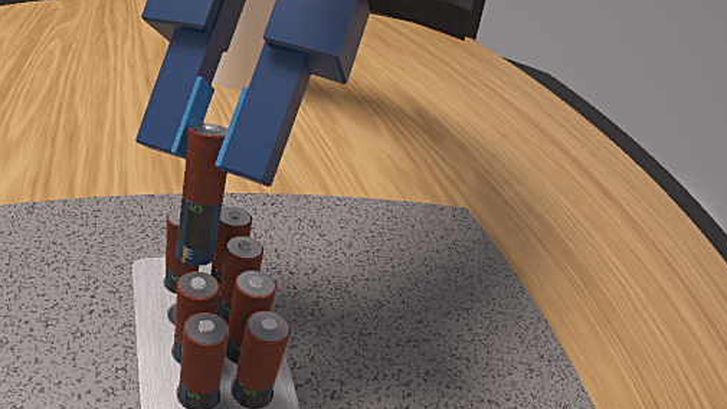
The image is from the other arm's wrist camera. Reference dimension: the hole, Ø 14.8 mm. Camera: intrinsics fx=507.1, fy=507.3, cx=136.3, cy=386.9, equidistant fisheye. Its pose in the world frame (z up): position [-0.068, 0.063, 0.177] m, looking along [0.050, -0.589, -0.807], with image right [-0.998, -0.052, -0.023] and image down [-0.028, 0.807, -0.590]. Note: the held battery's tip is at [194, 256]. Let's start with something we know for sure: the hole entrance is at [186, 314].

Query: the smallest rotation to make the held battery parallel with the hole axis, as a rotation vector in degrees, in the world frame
[-7, 4, 0]

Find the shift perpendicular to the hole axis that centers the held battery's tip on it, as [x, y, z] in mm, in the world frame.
[1.8, 2.6, 0.0]

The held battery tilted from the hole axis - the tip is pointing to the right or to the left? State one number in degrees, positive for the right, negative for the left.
-3

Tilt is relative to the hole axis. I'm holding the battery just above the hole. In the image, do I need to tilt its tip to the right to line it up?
Yes

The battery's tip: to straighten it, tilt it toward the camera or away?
Away, by 7°.

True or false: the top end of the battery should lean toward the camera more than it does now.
True

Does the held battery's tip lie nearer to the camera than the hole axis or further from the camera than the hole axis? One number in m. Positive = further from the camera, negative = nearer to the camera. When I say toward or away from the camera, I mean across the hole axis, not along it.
0.0027

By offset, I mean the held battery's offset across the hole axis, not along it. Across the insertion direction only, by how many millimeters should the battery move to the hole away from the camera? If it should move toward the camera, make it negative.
-2.7 mm

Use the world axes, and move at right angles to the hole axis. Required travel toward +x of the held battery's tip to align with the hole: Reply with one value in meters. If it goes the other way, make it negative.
0.0018
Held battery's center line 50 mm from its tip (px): [211, 129]
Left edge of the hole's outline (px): [168, 313]
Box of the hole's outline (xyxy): [168, 302, 204, 327]
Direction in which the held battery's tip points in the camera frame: [-0.05, 0.68, 0.73]
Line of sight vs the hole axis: 45 degrees
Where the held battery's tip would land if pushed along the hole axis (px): [190, 310]
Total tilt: 8 degrees
